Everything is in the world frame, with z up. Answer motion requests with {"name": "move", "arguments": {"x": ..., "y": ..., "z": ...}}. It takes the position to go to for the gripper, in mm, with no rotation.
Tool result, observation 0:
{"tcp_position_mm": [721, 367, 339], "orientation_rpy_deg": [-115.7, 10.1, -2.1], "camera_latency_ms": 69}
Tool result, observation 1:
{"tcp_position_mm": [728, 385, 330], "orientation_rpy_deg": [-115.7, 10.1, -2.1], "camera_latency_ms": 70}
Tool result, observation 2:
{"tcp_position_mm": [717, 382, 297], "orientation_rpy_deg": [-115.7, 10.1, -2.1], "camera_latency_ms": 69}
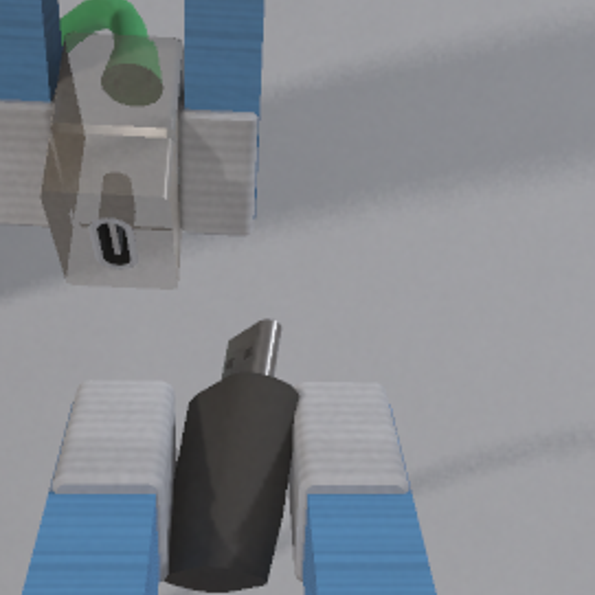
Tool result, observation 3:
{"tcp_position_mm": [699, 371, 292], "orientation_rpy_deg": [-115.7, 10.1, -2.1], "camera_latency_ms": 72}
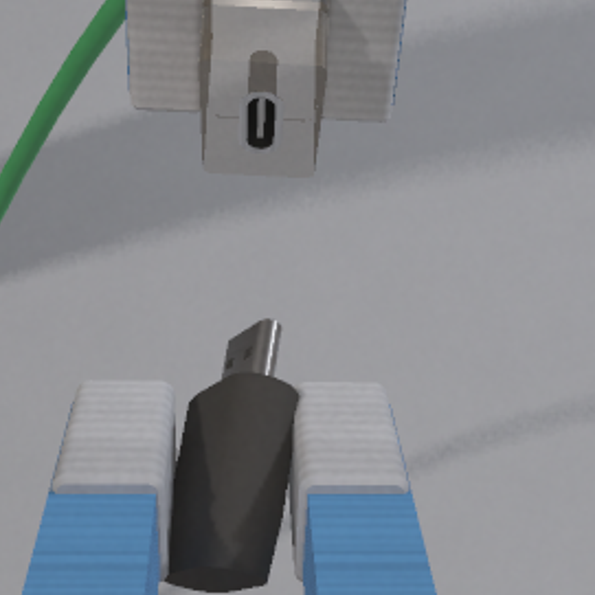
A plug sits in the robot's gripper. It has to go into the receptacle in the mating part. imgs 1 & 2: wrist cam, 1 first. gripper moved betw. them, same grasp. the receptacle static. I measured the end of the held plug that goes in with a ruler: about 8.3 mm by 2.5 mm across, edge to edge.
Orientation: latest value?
[-115.7, 10.1, -2.1]
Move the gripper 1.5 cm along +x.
{"name": "move", "arguments": {"x": 714, "y": 371, "z": 292}}
